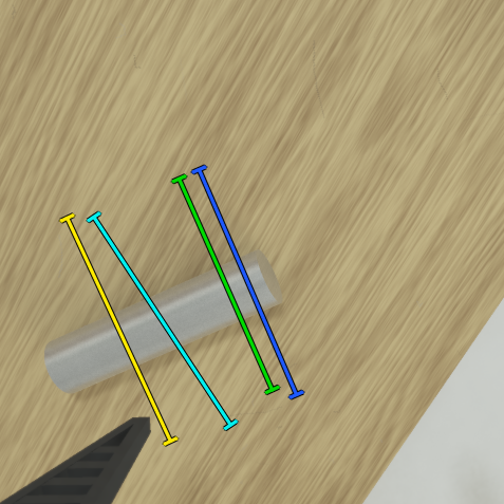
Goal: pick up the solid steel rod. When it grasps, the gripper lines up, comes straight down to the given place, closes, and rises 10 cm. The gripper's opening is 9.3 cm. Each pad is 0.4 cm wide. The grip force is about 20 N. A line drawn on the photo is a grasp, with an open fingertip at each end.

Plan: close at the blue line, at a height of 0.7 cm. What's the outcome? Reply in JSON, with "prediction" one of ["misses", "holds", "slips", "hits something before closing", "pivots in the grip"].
{"prediction": "holds"}
